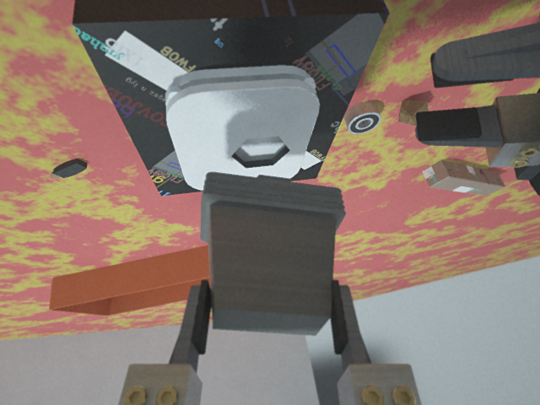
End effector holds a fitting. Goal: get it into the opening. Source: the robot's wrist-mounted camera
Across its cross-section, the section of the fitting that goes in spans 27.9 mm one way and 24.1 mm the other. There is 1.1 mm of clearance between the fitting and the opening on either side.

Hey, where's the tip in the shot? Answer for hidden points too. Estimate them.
(269,193)

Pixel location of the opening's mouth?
(261,153)

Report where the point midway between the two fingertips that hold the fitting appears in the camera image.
(269,287)

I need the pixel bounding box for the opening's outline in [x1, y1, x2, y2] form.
[232, 136, 288, 168]

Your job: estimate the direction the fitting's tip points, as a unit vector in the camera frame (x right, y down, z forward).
[0.00, -0.75, 0.67]

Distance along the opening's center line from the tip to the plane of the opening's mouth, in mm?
25 mm

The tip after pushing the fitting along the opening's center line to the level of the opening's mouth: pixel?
(261,149)

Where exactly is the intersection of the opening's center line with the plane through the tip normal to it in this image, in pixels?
(269,197)

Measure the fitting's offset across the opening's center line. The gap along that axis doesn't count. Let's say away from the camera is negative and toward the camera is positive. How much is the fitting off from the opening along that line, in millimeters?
+4 mm

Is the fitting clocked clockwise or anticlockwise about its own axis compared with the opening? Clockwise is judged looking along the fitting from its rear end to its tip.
Clockwise

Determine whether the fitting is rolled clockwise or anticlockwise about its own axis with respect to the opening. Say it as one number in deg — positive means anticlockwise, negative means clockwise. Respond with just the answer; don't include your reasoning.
-7

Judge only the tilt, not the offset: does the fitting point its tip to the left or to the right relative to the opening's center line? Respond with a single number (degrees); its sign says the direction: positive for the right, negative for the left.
+8

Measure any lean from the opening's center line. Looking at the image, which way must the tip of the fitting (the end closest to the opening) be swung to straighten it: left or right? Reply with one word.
left

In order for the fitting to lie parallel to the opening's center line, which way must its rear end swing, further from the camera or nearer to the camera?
Further

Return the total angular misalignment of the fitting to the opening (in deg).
20
